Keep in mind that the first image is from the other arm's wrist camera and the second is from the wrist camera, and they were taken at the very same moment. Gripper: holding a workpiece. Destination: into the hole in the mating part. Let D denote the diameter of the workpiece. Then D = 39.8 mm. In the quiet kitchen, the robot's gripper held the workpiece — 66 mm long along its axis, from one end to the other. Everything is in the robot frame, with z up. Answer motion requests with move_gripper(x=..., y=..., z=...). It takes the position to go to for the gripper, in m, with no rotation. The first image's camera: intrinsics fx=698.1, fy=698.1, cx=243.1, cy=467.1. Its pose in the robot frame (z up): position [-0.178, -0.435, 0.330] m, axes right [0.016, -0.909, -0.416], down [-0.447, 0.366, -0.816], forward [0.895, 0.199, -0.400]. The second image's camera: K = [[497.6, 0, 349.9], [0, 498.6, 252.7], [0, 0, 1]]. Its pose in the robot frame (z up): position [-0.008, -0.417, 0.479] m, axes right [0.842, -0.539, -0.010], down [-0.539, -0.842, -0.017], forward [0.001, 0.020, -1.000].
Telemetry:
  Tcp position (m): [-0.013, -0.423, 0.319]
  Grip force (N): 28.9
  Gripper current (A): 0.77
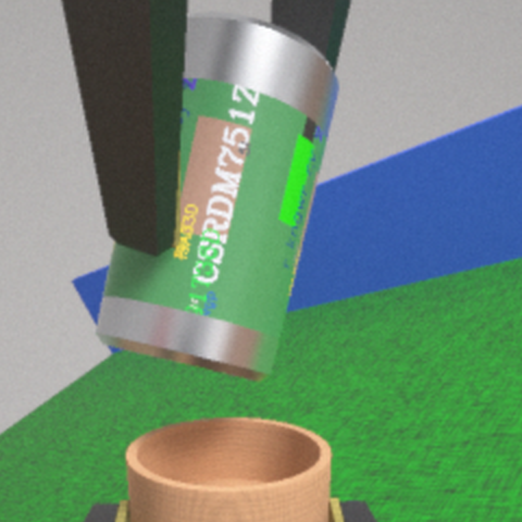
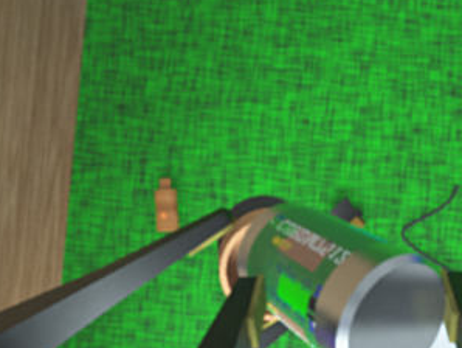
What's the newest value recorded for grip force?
28.9 N
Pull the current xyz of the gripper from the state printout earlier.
[-0.013, -0.423, 0.319]
